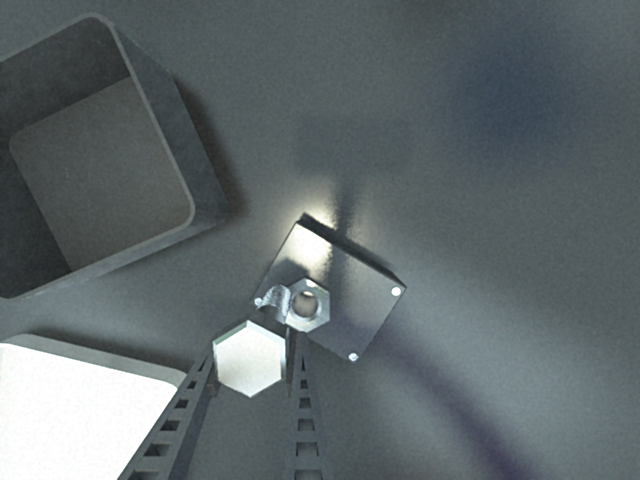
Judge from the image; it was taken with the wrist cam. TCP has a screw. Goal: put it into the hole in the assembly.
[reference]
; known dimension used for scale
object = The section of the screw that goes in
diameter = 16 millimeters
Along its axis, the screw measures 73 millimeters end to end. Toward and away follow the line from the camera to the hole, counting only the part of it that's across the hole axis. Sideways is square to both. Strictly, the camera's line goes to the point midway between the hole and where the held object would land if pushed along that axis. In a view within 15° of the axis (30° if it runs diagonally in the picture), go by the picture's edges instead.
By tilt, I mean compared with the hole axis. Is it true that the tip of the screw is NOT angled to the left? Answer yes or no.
no

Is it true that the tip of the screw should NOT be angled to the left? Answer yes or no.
yes

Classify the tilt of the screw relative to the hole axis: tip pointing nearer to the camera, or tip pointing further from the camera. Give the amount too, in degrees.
1 degree further

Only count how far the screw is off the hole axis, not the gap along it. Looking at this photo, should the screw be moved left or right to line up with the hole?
It should be moved right.

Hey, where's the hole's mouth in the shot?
(304, 306)

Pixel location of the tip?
(279, 297)

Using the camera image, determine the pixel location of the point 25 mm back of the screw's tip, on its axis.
(272, 312)

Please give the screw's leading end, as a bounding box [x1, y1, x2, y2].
[267, 285, 291, 308]

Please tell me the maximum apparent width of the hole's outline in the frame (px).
27

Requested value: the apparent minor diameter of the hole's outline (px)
26

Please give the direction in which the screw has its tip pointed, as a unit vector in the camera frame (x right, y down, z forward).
[0.00, -0.10, 0.99]

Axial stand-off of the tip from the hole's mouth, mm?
2.1 mm

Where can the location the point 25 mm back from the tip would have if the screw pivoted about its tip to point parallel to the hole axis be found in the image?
(270, 312)

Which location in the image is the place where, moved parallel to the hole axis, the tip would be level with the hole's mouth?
(280, 296)
